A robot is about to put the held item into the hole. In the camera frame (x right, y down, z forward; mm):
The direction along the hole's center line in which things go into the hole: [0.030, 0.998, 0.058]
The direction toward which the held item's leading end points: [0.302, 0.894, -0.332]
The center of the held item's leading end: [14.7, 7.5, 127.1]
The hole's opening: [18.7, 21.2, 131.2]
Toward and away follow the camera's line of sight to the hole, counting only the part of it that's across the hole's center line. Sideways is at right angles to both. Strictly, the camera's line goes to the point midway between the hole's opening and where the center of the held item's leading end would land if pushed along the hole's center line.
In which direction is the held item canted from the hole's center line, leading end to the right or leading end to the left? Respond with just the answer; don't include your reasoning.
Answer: Right

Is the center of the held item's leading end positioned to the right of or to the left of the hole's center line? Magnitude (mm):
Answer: 3.2 mm left

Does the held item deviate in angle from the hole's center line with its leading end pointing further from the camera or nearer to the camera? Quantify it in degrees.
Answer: 21° nearer

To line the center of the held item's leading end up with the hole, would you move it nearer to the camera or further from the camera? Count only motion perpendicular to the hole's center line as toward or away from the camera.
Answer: Further
